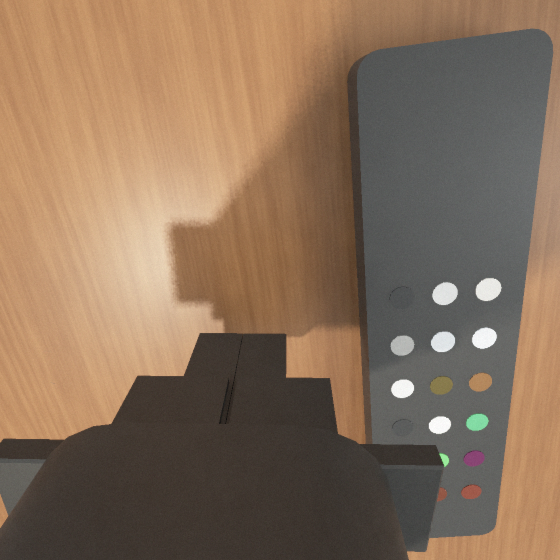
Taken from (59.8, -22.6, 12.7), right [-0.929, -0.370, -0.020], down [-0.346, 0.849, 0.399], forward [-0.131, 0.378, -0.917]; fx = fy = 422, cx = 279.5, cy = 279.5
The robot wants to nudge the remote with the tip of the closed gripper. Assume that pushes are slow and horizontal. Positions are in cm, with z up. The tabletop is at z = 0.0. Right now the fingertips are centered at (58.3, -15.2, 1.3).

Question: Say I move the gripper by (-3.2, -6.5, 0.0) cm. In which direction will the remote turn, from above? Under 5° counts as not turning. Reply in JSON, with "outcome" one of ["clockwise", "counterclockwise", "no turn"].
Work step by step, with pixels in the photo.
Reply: The push goes from (244, 351) to (438, 199).
In the photo, it goes mostly right.
The center of mass is at (433, 337). Projected to the push's height, it's at (437, 345).
The push's line passes above the center of mass.
Pushing right, above the center of mass, turns it clockwise.
Answer: {"outcome": "clockwise"}
